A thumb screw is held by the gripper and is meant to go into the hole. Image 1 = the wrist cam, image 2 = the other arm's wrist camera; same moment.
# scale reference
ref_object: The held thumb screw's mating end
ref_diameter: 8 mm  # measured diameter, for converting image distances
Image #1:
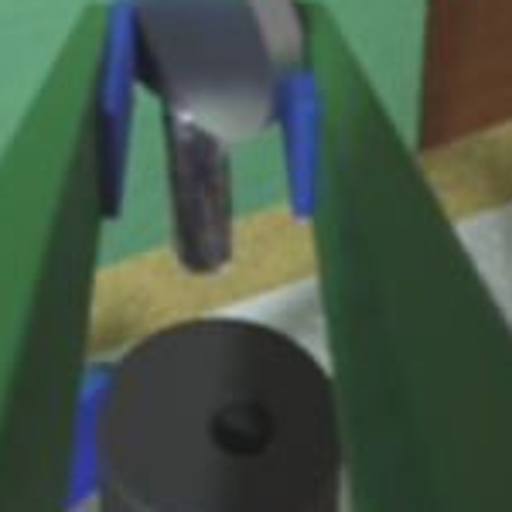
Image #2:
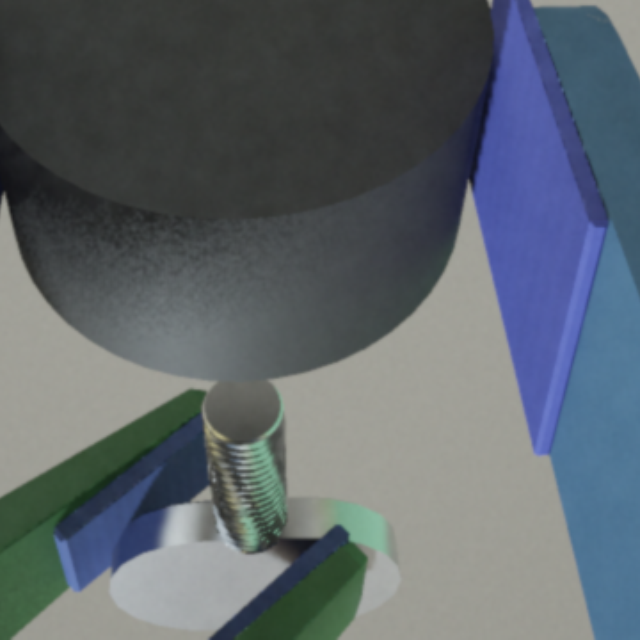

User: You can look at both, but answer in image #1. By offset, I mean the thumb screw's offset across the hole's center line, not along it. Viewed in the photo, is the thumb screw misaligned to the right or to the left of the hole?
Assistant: Left
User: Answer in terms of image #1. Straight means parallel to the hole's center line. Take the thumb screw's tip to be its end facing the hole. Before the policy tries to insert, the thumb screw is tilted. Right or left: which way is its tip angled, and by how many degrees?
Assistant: Right, 2.8 degrees
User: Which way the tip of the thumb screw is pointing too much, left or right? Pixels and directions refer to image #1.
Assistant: It points too much to the right.
